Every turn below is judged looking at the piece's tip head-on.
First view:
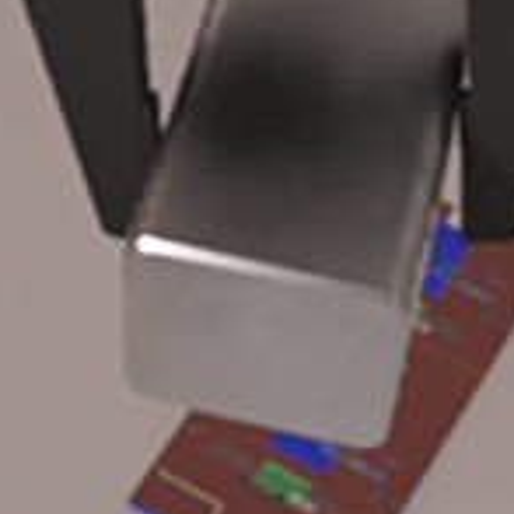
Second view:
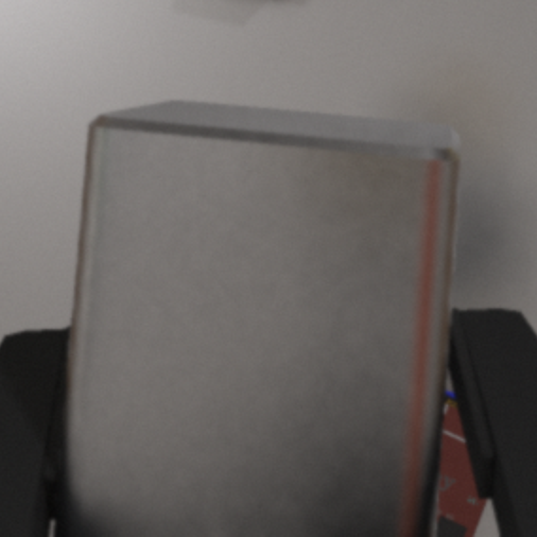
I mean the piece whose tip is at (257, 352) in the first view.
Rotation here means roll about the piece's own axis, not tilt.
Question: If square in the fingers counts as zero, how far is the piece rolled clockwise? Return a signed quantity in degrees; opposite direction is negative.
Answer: +10
